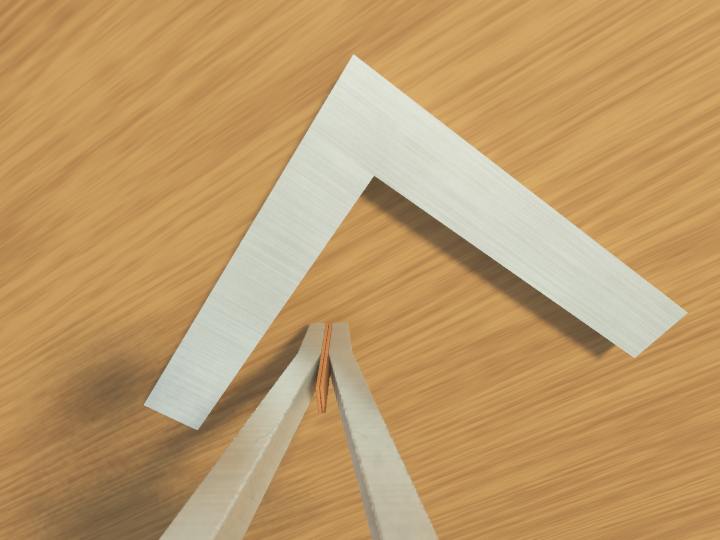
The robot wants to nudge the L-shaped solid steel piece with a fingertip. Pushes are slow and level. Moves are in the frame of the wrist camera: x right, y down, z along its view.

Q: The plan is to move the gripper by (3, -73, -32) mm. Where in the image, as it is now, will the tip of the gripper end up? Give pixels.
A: (331, 108)

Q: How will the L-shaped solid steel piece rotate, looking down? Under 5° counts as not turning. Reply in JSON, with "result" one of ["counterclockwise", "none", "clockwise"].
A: {"result": "clockwise"}

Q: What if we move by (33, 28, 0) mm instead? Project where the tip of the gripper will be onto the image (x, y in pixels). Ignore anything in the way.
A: (416, 407)

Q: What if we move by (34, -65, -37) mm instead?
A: (439, 128)
